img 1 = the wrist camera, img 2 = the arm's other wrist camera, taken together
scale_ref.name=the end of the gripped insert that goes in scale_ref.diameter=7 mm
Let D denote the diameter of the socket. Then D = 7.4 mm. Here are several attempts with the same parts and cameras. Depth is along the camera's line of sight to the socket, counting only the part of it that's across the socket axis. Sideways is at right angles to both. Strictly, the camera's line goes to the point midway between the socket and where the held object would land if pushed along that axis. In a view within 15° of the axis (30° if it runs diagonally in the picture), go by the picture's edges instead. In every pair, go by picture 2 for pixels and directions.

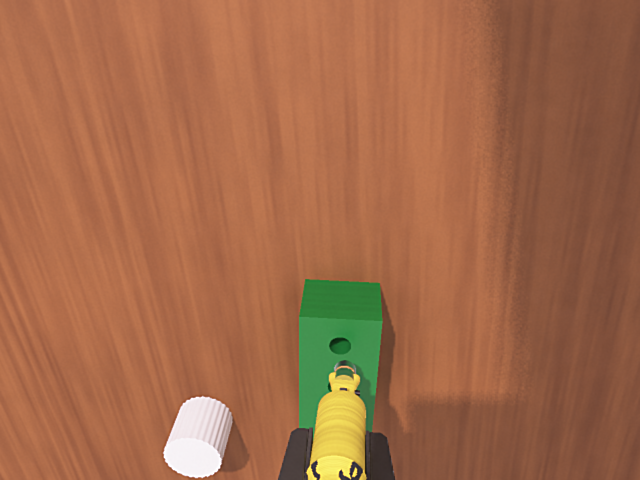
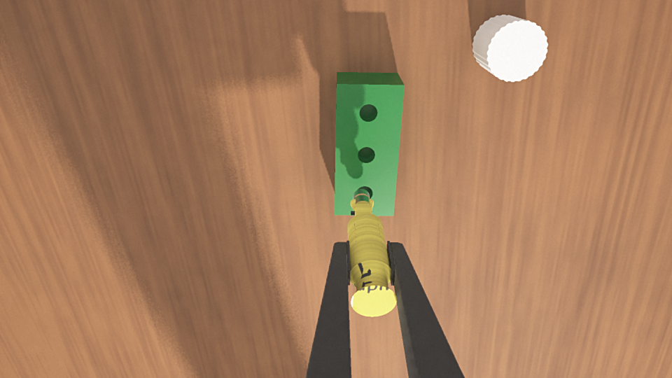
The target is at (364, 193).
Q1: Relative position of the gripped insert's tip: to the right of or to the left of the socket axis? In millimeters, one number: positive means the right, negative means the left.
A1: -2
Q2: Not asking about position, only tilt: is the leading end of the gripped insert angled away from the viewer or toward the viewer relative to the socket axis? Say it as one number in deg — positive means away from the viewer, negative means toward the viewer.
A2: -9
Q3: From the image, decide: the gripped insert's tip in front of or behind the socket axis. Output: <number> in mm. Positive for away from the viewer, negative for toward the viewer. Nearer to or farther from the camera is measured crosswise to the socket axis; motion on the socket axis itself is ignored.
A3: -3
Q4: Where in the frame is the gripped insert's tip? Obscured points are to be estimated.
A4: (361, 194)
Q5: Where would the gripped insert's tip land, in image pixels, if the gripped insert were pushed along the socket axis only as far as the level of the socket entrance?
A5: (360, 187)
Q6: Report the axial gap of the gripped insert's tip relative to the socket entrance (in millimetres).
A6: 7

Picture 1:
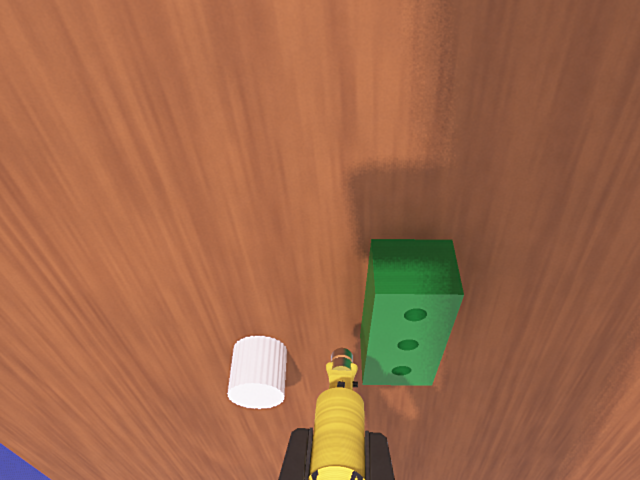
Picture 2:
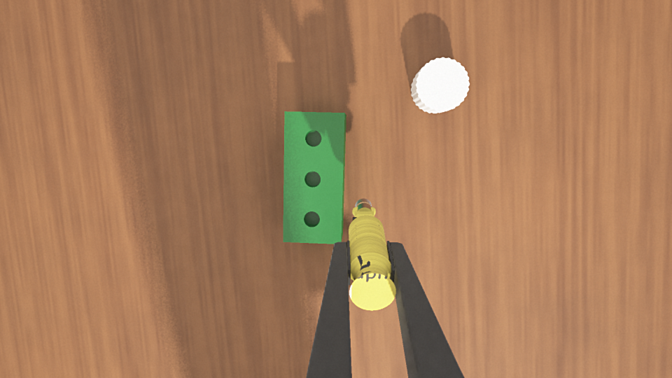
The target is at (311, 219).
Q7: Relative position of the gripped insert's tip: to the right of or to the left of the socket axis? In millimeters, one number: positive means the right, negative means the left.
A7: 24
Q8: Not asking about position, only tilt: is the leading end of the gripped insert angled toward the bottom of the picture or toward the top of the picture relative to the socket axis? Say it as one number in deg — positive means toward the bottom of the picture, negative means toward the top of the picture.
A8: -19
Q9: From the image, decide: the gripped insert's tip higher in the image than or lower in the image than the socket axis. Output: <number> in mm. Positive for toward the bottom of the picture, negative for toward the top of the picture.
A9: -8
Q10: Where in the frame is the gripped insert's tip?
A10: (363, 204)
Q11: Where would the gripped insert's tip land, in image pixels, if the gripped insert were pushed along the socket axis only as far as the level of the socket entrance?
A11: (363, 201)
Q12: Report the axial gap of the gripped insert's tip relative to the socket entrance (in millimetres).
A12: 10

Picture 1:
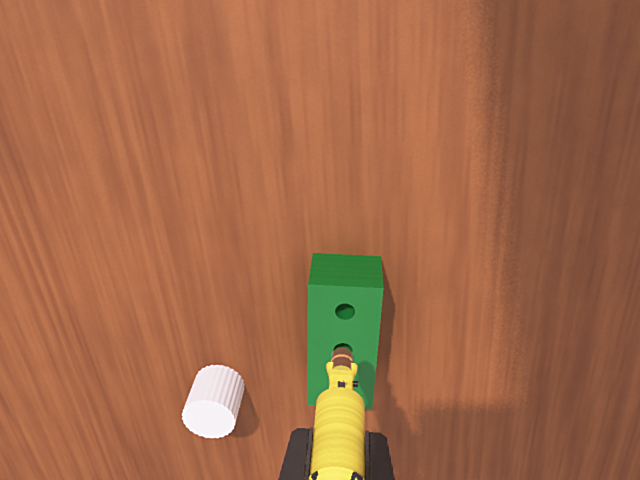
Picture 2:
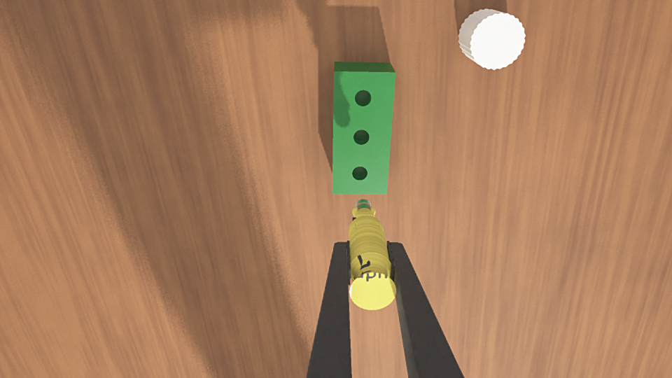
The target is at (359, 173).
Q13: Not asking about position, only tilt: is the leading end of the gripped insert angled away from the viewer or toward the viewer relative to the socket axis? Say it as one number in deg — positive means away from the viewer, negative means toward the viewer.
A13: 0
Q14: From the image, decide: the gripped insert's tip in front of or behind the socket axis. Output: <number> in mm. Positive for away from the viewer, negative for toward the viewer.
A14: 3
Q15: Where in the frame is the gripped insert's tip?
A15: (363, 205)
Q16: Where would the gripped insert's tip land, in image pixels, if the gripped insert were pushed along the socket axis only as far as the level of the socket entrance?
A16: (360, 179)
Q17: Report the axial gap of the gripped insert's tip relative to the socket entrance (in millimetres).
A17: 27

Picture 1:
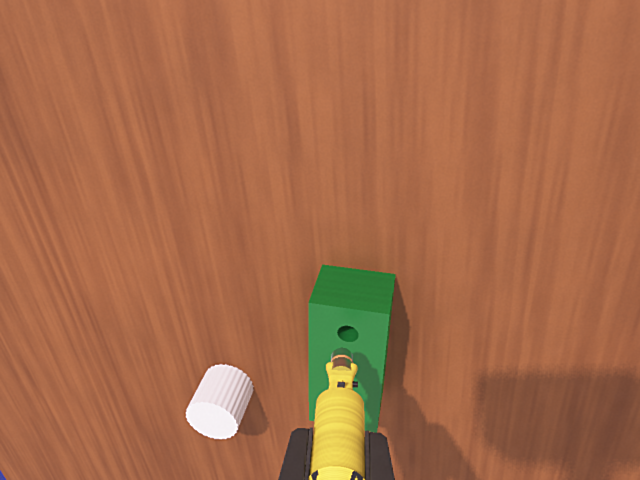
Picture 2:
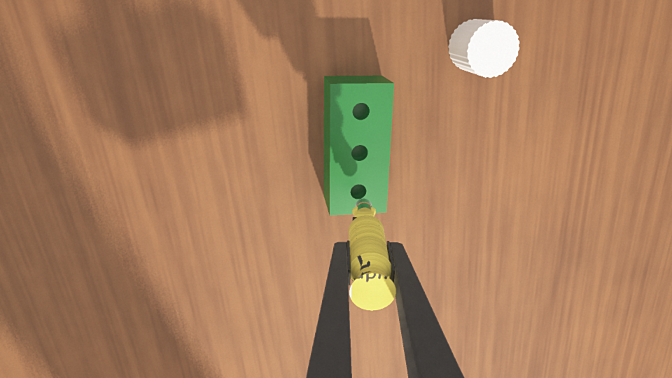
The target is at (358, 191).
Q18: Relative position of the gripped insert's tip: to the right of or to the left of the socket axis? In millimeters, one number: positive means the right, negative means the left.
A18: -1
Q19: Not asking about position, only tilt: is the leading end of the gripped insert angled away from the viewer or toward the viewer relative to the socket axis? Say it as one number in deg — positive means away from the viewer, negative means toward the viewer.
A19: 0
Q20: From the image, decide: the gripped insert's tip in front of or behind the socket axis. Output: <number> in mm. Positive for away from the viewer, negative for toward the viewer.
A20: 1
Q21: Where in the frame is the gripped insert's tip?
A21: (363, 204)
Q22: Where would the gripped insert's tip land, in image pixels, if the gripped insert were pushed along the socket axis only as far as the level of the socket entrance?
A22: (358, 194)
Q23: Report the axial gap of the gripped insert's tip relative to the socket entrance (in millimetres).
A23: 12
